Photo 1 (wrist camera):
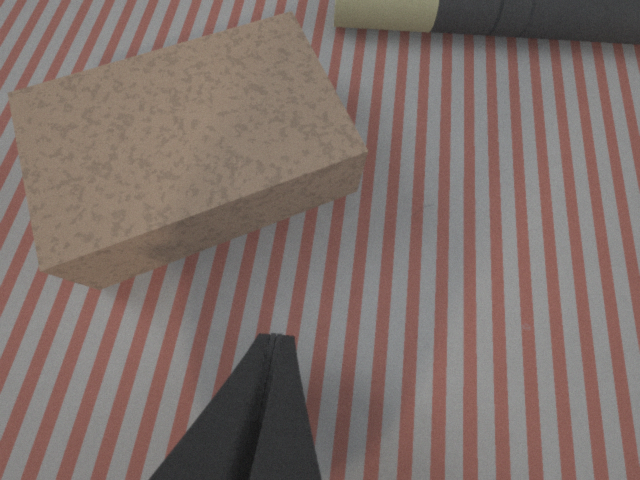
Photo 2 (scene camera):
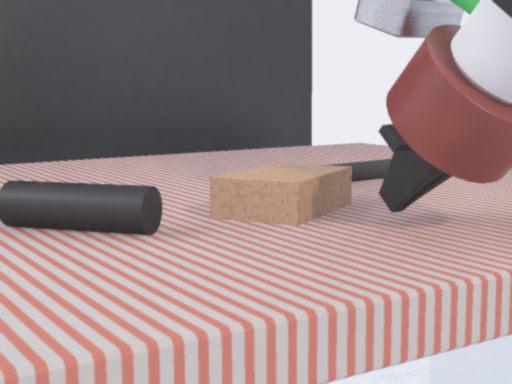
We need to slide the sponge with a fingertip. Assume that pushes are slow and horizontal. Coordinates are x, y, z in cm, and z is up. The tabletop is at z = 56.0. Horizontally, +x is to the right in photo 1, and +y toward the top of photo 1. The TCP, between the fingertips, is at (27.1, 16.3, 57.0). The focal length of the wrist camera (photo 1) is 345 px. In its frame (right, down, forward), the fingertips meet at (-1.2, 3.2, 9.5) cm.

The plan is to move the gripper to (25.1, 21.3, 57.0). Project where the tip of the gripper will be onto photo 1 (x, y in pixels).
(218, 190)

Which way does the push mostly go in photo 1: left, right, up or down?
up

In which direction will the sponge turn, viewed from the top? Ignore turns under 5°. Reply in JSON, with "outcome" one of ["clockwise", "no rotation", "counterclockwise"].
{"outcome": "no rotation"}
